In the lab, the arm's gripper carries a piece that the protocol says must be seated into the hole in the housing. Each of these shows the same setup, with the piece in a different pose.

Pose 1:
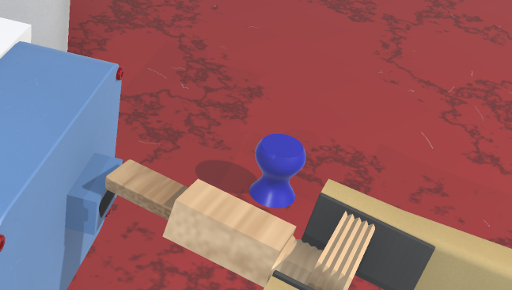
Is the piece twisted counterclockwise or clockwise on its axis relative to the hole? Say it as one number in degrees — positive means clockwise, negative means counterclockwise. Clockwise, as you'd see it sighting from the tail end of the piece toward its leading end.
11

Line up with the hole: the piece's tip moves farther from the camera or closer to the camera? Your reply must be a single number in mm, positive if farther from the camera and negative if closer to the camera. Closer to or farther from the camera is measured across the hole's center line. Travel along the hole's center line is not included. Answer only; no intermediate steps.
5

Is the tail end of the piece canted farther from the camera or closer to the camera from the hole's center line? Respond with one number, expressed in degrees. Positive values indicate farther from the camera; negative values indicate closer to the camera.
-4
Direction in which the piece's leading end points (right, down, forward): [-0.89, -0.41, 0.18]

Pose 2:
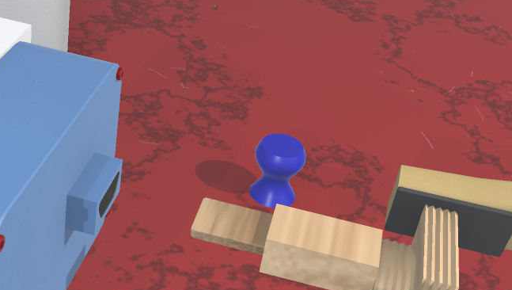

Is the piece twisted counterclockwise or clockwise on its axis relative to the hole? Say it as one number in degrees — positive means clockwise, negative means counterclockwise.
0

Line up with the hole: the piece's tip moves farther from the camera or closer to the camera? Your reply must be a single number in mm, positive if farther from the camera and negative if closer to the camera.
0

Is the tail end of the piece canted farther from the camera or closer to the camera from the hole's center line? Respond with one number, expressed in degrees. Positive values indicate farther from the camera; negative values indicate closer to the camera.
0
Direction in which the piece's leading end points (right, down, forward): [-0.97, -0.23, 0.09]

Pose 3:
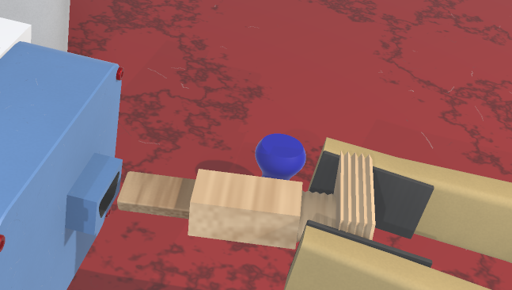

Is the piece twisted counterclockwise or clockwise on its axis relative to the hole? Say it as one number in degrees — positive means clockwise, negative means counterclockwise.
0

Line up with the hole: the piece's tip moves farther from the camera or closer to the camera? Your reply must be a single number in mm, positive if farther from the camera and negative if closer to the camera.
-5

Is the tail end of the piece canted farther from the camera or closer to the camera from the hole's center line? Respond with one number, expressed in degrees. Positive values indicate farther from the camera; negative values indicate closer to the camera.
2
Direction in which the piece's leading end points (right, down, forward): [-0.99, -0.12, 0.03]

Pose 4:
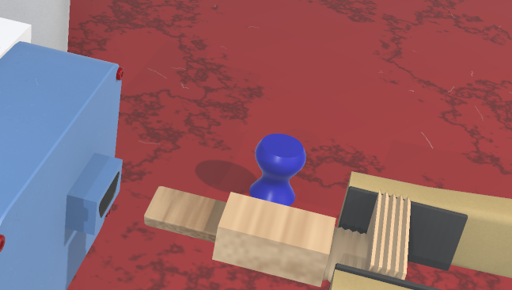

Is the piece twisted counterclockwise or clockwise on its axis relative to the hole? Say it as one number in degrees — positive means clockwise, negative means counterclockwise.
0

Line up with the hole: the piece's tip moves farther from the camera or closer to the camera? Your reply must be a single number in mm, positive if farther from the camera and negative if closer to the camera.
0

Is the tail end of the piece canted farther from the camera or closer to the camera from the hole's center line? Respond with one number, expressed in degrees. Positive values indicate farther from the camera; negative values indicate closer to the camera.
0
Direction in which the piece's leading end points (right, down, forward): [-0.97, -0.23, 0.09]

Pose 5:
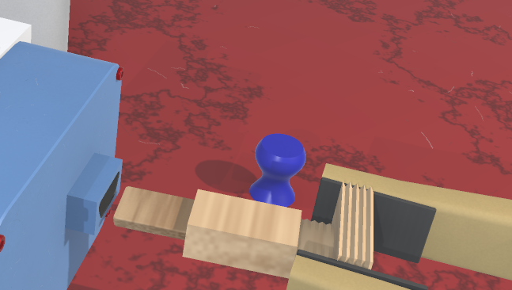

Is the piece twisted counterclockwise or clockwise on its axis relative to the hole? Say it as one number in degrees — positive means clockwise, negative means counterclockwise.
0

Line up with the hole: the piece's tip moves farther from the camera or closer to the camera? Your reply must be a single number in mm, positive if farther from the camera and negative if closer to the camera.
-3

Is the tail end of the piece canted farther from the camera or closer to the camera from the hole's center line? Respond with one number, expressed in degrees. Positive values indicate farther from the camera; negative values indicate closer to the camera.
3
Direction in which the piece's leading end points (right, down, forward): [-0.98, -0.20, 0.02]

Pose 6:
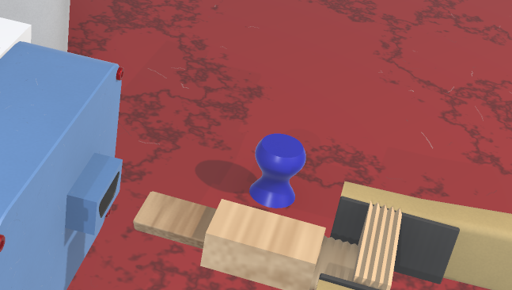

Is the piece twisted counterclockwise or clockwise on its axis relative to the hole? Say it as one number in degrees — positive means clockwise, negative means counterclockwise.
0

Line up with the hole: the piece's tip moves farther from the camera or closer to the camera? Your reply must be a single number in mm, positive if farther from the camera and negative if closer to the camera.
-1

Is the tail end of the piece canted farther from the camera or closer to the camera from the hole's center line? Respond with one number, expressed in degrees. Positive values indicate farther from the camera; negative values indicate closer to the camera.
-2
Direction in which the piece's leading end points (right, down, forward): [-0.96, -0.25, 0.13]
